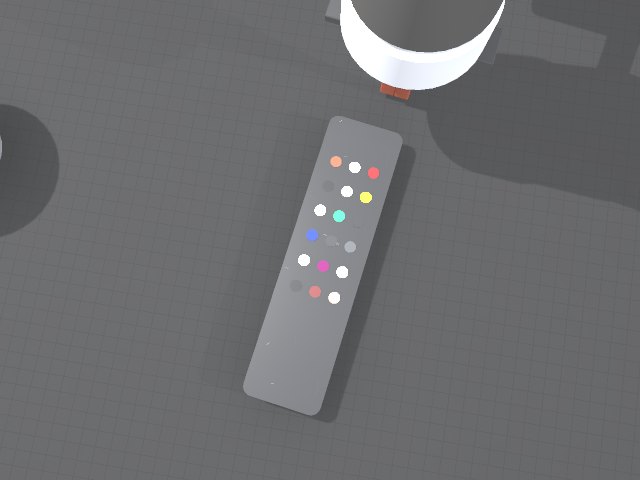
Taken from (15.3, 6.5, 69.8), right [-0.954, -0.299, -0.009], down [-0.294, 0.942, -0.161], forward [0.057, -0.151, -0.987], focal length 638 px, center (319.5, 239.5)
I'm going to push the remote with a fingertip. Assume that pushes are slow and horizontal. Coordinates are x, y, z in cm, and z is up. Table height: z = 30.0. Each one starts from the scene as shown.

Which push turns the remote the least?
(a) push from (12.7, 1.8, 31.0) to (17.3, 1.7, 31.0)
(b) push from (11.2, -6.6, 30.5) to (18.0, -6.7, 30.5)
(a)

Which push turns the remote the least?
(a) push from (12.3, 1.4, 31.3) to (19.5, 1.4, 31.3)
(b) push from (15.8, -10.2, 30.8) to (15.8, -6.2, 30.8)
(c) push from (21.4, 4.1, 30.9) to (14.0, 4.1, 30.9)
(b)

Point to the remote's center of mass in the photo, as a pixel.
(325, 261)

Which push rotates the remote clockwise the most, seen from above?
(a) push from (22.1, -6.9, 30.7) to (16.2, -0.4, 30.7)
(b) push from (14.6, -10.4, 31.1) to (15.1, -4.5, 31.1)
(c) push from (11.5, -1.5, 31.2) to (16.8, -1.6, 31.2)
(a)

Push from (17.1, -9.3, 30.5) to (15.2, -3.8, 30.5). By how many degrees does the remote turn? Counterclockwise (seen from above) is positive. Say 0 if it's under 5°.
-6

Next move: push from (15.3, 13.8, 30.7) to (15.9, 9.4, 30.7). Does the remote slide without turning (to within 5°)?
Yes

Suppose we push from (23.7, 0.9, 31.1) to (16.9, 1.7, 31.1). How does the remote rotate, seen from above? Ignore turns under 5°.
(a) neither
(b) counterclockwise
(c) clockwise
a

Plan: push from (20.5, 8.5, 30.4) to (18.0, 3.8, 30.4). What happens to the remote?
It slides, and turns counterclockwise by about 15° (seen from above).

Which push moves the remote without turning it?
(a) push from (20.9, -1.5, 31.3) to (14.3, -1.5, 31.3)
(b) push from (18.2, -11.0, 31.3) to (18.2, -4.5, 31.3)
(b)

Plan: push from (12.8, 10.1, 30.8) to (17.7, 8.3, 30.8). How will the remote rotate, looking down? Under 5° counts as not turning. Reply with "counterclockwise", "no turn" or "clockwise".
clockwise

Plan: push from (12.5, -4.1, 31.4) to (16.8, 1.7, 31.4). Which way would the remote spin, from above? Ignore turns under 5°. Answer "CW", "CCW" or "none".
CCW
